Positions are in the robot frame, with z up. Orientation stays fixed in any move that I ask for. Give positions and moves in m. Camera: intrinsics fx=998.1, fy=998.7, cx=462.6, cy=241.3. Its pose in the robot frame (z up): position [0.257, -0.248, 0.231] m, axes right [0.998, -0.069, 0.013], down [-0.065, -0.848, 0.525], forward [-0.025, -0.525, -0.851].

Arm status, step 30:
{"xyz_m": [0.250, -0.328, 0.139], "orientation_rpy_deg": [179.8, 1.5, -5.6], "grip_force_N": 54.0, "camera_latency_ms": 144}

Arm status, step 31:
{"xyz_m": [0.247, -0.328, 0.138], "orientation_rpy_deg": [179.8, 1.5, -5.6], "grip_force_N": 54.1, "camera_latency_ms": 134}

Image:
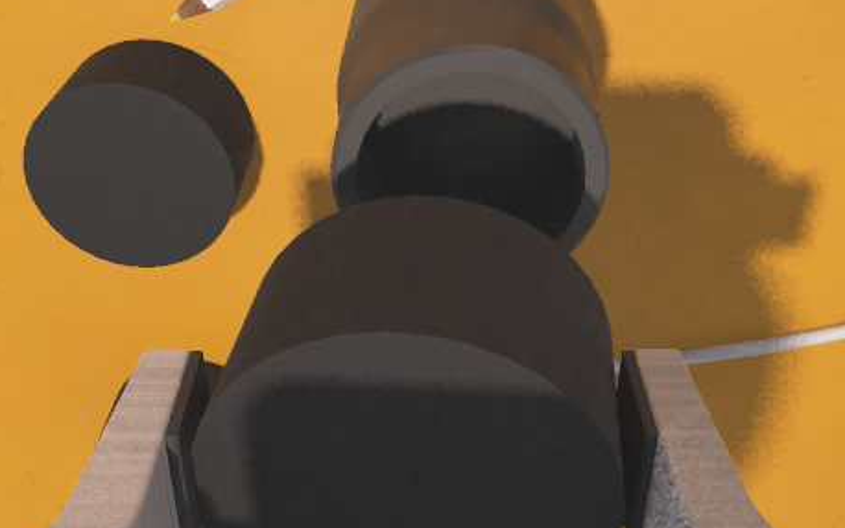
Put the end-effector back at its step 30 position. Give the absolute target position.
[0.250, -0.328, 0.139]
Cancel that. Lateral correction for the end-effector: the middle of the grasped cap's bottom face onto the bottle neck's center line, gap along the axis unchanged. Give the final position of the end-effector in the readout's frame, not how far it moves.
[0.254, -0.319, 0.138]
